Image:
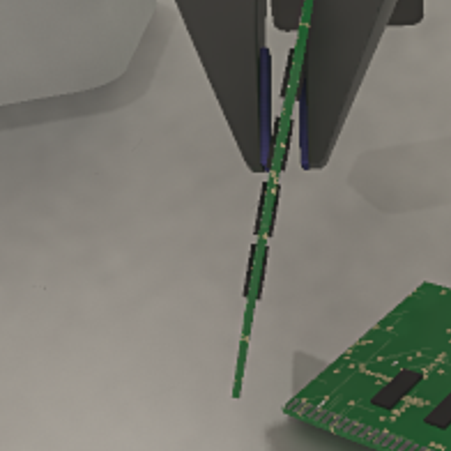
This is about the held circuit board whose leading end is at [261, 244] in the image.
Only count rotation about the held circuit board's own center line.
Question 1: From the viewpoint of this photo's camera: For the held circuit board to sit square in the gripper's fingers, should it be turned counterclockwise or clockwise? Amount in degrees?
Counterclockwise, 16°
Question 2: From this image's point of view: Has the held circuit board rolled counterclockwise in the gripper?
No
